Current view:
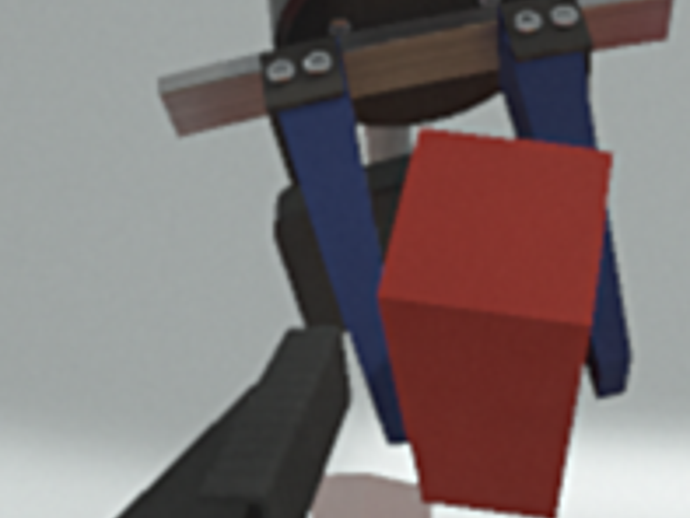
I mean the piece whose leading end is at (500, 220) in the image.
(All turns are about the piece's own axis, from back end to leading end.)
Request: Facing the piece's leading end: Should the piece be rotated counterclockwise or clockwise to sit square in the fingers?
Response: Counterclockwise
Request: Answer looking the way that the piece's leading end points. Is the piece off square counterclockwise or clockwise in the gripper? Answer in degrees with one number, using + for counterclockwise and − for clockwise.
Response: 22
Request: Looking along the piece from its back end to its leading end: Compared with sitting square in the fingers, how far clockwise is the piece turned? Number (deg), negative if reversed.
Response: -22
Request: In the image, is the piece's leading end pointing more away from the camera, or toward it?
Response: Toward
